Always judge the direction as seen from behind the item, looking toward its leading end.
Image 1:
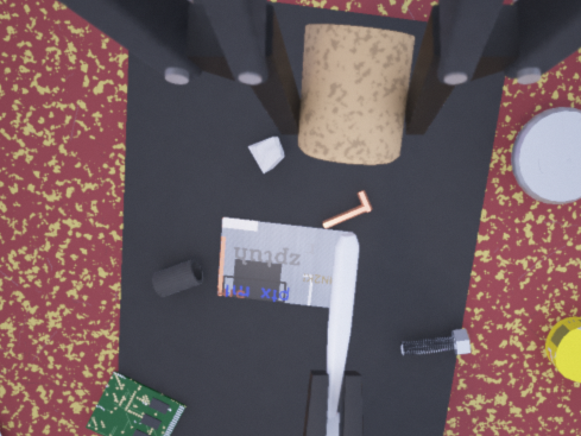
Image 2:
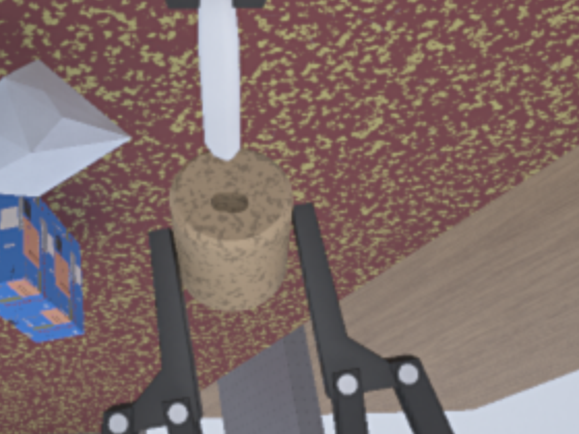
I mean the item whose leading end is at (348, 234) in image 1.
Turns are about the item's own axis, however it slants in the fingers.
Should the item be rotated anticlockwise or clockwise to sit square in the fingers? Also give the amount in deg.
anticlockwise, 27 degrees
